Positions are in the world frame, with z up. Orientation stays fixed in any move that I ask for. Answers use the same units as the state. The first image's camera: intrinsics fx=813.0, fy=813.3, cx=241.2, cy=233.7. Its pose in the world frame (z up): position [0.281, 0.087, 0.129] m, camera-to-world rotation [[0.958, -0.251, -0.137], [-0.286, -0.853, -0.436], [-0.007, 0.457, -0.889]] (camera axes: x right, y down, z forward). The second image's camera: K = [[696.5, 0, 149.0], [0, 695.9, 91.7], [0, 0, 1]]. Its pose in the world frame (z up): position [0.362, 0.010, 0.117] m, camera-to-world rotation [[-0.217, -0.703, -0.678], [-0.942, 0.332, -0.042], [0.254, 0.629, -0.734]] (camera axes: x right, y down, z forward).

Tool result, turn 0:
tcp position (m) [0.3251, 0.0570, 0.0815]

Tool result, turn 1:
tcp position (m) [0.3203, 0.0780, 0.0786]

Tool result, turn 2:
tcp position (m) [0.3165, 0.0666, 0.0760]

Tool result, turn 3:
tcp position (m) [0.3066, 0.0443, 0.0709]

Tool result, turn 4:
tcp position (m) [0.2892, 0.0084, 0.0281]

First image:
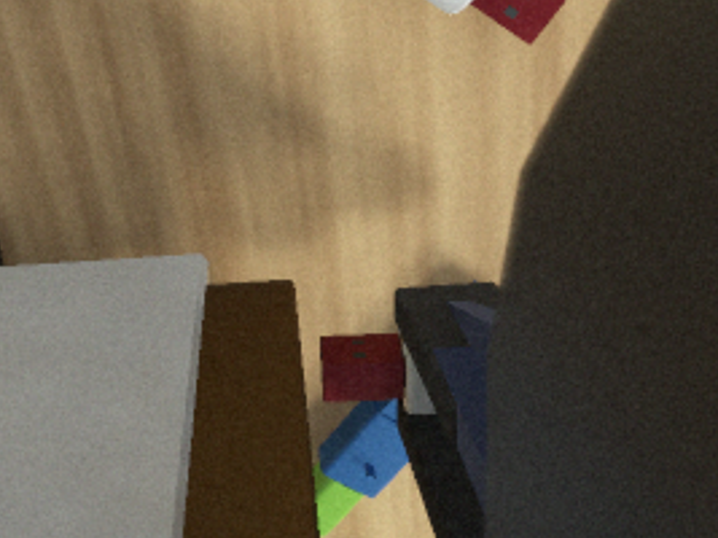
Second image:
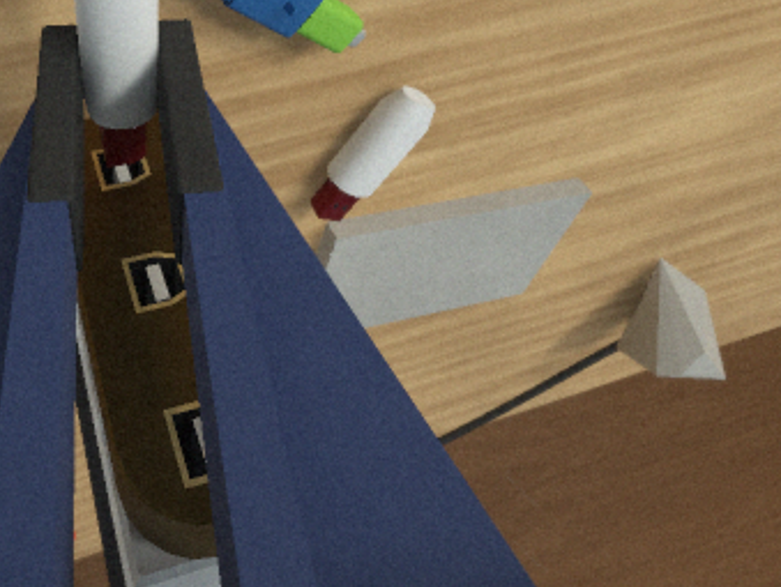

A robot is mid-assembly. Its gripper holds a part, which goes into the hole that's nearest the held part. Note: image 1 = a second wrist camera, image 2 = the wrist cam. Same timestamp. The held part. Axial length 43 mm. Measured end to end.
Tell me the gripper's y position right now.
0.0084
